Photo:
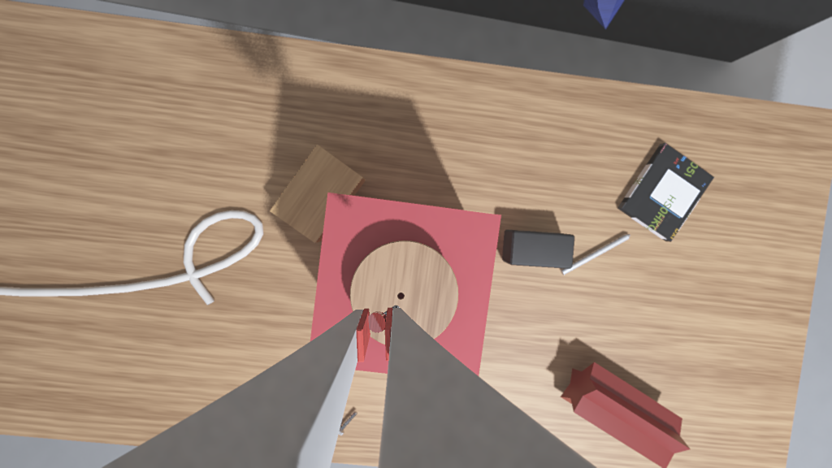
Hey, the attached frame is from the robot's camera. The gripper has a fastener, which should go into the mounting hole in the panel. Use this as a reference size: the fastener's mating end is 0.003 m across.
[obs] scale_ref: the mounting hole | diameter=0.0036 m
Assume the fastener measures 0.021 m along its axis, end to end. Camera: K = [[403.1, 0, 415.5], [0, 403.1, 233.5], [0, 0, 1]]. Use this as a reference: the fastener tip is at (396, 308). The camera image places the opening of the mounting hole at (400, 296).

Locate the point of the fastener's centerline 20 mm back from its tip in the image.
(377, 322)

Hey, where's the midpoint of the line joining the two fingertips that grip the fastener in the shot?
(378, 321)

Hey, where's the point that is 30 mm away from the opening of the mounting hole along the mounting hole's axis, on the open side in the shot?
(401, 310)

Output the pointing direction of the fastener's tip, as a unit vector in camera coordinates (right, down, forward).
[0.29, -0.06, 0.96]

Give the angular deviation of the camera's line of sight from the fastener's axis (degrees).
23.9 degrees

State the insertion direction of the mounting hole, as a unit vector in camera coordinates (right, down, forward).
[-0.04, -0.05, 1.00]

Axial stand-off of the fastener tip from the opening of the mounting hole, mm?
Unclear when looking along the axis: probably 22 to 43 mm. A side view would help.

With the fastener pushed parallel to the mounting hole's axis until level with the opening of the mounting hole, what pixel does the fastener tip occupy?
(397, 290)

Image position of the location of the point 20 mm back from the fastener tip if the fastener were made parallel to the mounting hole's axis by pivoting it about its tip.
(395, 322)

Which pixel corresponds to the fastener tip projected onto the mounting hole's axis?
(401, 315)

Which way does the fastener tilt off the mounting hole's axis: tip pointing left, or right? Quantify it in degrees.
right, 19.0 degrees

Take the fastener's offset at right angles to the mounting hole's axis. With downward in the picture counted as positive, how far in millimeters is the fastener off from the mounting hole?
-3 mm

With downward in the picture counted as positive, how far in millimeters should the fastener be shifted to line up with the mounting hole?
+3 mm
